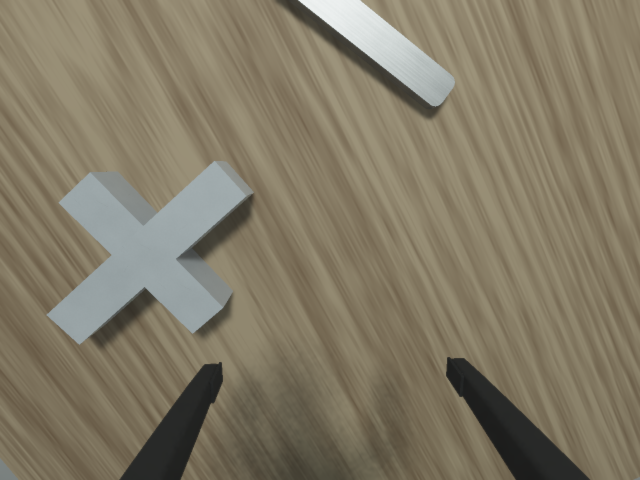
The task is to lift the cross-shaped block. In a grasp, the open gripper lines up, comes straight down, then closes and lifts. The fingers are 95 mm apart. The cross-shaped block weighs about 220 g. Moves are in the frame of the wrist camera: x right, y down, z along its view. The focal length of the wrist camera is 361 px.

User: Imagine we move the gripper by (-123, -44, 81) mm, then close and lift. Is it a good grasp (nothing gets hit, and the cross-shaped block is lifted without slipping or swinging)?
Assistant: No

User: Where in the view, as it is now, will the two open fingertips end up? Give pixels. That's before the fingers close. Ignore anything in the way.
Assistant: (66, 257) and (214, 254)

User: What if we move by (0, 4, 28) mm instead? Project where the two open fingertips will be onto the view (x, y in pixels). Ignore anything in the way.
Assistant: (237, 359) and (427, 355)

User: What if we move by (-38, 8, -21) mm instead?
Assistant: (102, 413) and (364, 407)

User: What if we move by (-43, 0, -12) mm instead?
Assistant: (101, 383) and (346, 377)
